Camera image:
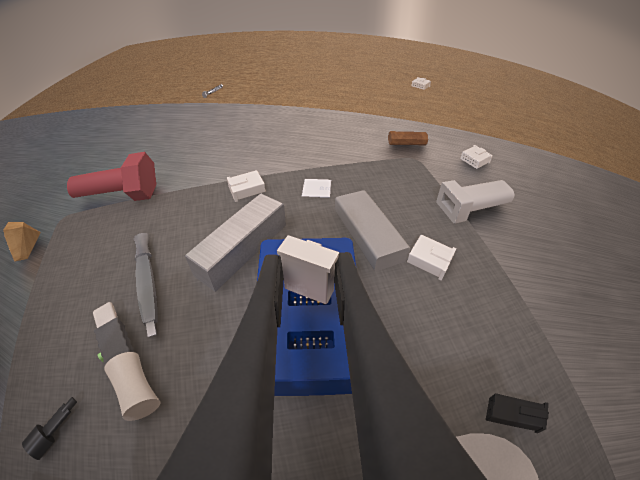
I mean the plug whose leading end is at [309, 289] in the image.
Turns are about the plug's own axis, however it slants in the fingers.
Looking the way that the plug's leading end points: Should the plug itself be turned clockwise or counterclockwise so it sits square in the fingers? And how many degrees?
27° counterclockwise
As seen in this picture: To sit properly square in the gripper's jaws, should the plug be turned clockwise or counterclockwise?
counterclockwise
